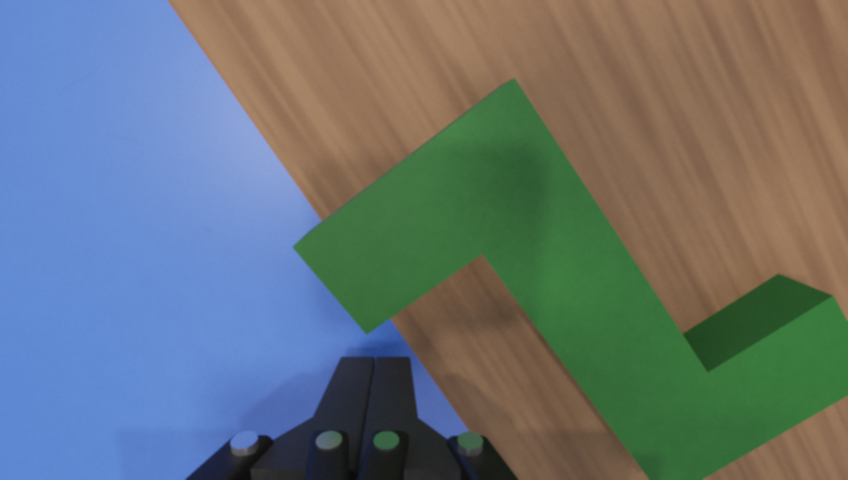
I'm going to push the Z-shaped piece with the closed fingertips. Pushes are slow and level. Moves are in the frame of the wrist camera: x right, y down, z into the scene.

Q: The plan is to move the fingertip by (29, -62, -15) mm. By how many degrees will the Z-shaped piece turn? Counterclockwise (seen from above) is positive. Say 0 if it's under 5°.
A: -37

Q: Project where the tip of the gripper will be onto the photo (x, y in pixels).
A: (495, 139)

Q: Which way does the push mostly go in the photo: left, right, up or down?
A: up
